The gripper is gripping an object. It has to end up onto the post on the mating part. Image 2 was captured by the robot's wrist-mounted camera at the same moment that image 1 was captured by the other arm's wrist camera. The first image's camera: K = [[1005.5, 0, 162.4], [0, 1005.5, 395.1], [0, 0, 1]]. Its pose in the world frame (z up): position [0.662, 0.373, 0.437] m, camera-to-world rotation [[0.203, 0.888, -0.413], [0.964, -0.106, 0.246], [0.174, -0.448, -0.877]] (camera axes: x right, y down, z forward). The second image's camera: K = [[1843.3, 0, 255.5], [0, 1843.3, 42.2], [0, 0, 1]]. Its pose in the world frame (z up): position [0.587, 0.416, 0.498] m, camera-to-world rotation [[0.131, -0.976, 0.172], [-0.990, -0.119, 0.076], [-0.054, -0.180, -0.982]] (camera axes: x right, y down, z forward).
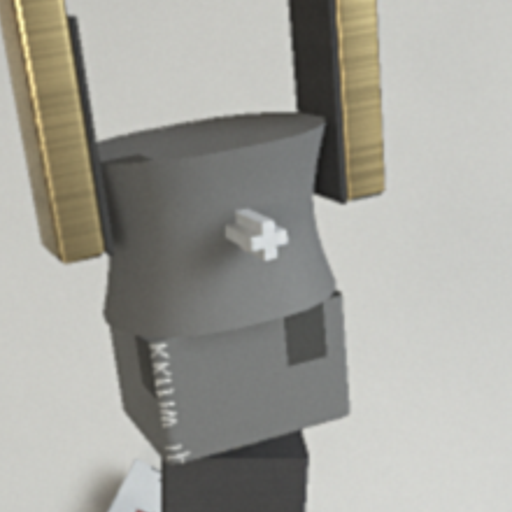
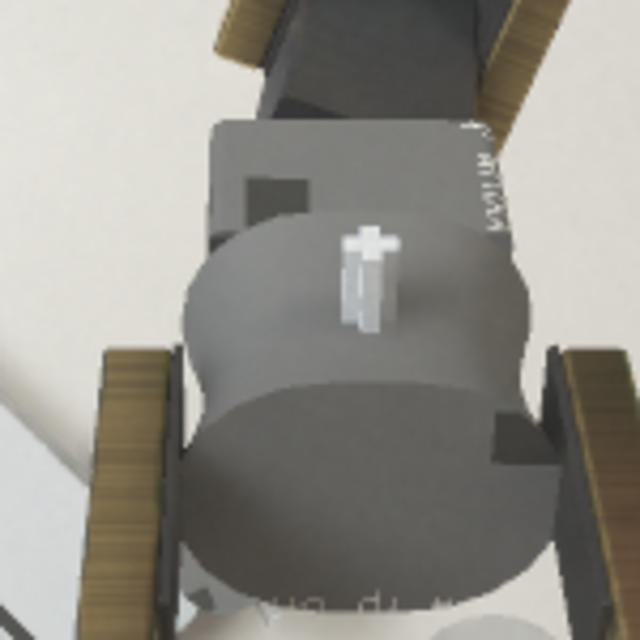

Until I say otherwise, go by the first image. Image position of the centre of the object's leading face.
[232, 412]
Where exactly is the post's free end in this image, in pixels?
[231, 434]
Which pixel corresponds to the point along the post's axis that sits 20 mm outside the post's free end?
[235, 307]
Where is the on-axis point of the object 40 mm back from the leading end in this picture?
[200, 139]
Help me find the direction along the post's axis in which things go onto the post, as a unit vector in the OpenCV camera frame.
[0.00, 0.92, 0.40]
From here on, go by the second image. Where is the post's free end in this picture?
[351, 187]
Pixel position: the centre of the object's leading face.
[348, 208]
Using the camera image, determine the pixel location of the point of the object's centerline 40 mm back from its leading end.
[368, 497]
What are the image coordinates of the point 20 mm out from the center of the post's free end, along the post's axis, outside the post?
[334, 305]
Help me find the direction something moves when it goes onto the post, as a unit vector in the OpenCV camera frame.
[0.13, -0.50, 0.86]
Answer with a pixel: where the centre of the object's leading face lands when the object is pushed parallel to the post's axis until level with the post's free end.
[351, 188]
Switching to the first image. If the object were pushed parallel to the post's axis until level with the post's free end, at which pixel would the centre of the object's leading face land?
[231, 434]
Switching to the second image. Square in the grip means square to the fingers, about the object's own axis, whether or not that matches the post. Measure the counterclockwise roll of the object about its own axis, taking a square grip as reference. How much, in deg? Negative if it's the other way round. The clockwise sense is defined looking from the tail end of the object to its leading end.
0
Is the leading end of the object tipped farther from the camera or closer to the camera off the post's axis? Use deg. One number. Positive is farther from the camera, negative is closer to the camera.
-2
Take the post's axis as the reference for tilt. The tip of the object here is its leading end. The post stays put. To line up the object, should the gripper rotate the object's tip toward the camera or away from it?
Rotate the tip 2° away from the camera.
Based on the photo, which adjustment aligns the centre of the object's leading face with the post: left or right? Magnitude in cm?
0.0 cm
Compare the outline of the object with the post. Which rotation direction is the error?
Counterclockwise
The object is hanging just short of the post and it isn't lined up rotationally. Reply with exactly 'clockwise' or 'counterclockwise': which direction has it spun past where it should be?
counterclockwise
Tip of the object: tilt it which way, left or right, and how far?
7° to the right
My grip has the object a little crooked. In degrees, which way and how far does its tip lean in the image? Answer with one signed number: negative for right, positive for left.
7°
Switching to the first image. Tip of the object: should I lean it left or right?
Left.
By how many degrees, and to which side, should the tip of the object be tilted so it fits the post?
8° to the left
